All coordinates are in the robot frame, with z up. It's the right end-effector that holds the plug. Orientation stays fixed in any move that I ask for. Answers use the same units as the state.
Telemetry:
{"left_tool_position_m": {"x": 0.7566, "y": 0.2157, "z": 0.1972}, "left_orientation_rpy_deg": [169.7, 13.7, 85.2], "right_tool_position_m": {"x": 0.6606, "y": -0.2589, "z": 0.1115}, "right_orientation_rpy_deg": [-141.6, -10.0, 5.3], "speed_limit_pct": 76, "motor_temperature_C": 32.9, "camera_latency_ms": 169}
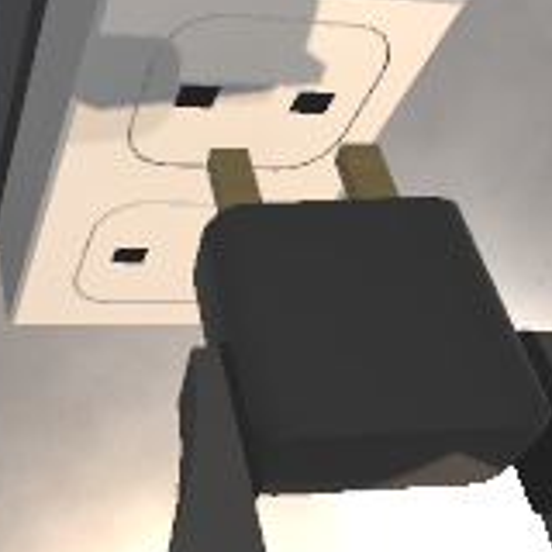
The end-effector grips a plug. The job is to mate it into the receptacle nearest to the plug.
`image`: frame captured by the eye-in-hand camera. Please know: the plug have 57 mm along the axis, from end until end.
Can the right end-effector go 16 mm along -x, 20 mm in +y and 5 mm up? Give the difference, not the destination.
{"x": -0.0160, "y": 0.0200, "z": 0.0050}
